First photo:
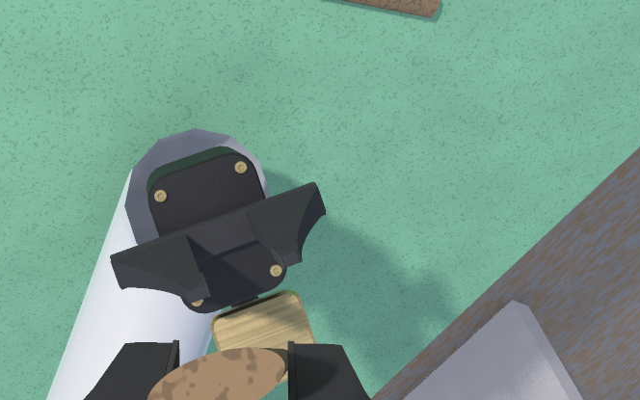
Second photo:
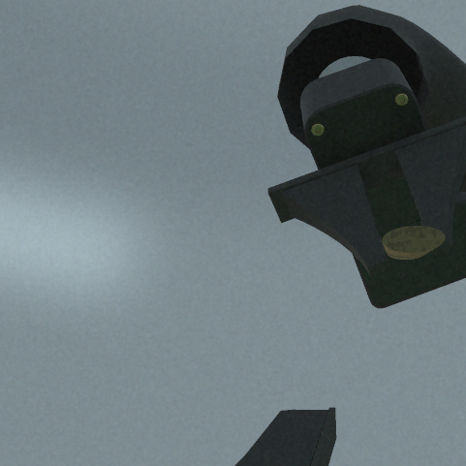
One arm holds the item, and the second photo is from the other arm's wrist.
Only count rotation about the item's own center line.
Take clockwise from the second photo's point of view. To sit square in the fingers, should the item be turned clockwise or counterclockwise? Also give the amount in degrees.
Counterclockwise, 18 deg
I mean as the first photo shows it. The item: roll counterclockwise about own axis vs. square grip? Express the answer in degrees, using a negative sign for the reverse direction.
+18
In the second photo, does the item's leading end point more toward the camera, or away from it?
Toward
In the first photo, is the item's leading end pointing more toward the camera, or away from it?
Away
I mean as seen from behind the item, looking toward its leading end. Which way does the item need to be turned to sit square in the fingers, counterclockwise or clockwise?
Clockwise
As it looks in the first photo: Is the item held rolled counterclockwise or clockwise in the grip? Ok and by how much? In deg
Counterclockwise, 18 deg
